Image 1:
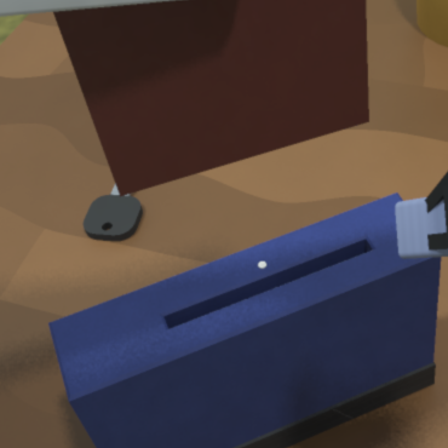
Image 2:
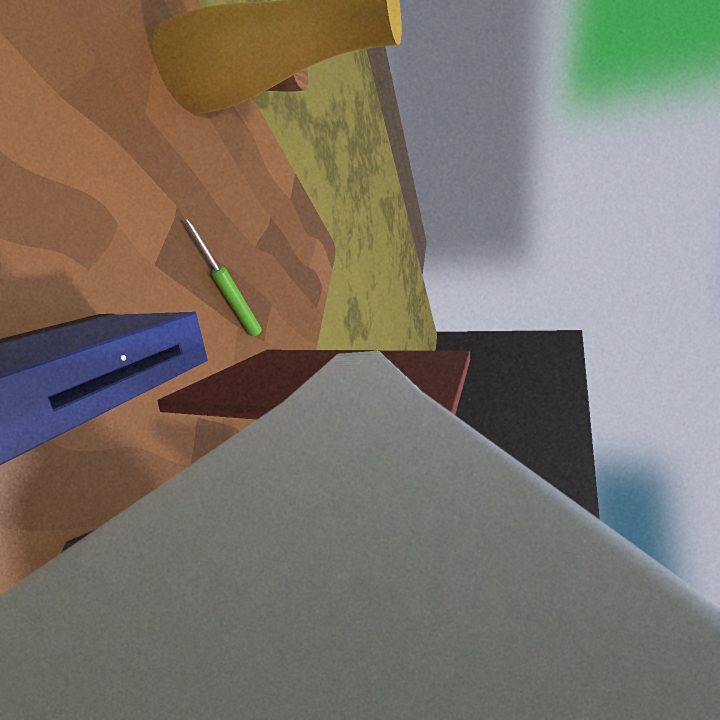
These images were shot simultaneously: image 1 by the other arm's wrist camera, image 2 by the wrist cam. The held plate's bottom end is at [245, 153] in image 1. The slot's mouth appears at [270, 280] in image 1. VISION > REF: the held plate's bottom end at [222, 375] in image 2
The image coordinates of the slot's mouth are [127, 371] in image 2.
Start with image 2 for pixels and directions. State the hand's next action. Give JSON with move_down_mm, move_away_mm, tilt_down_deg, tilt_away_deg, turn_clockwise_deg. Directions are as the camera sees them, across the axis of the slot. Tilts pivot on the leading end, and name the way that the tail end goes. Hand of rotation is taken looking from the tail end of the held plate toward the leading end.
{"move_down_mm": -0.1, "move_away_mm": 0.2, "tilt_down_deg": 0, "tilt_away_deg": 0, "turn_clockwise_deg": -4}
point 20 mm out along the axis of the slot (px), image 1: [260, 228]
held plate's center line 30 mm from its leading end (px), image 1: [223, 32]
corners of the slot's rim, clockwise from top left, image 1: [163, 314], [365, 237], [373, 248], [168, 327]
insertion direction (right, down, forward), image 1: [0.08, 0.65, 0.75]
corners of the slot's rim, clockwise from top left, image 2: [49, 397], [179, 344], [182, 353], [54, 409]
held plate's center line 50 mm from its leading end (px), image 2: [363, 379]
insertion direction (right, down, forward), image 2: [-0.94, -0.01, 0.34]
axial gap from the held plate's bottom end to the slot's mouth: 43.7 mm
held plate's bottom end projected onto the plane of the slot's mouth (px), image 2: [126, 371]
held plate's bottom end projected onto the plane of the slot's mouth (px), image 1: [269, 281]
